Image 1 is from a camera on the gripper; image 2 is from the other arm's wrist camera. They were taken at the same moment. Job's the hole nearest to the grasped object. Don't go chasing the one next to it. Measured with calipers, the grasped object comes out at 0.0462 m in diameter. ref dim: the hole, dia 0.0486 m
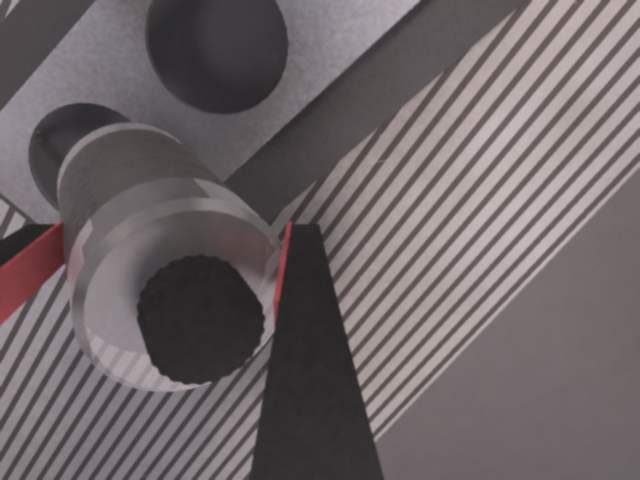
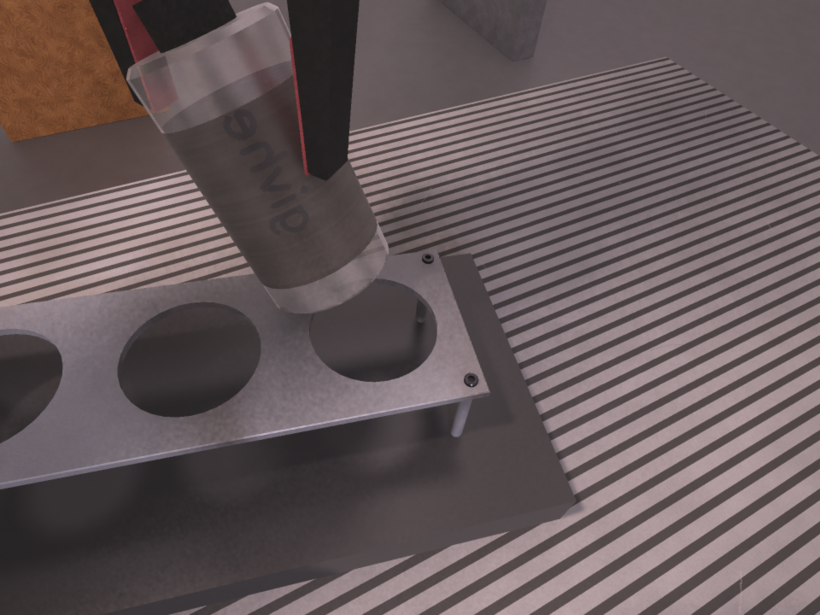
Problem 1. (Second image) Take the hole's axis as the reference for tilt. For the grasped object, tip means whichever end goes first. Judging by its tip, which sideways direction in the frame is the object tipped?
Right
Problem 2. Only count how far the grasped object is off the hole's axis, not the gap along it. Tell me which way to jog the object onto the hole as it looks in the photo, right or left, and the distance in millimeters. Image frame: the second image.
Right, 14.7 millimeters
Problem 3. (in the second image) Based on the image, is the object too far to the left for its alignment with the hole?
Yes
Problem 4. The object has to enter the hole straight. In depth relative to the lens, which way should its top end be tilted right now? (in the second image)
Toward the lens
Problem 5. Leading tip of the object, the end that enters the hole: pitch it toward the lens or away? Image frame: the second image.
Away
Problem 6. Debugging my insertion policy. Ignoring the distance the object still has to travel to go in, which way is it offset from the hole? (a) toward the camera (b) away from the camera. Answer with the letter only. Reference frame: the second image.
b
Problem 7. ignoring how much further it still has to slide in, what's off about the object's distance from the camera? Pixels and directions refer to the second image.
it's too far
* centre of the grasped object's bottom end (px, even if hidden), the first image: (132, 188)
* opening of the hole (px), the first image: (94, 168)
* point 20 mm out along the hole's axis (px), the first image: (70, 185)
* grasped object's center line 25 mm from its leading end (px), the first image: (144, 211)
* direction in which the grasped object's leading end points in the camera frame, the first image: [-0.46, -0.36, 0.81]
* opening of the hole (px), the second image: (373, 326)
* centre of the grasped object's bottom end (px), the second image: (332, 274)
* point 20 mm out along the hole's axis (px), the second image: (374, 292)
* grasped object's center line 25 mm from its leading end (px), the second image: (300, 217)
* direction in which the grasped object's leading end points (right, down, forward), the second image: [0.35, 0.74, 0.57]
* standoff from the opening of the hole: 16.0 mm
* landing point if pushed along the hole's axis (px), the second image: (334, 302)
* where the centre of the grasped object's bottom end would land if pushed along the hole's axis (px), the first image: (146, 174)
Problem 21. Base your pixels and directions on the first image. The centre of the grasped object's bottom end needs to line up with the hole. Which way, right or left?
left
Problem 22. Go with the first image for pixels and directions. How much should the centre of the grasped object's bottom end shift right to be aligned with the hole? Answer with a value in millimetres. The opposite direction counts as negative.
-19.2
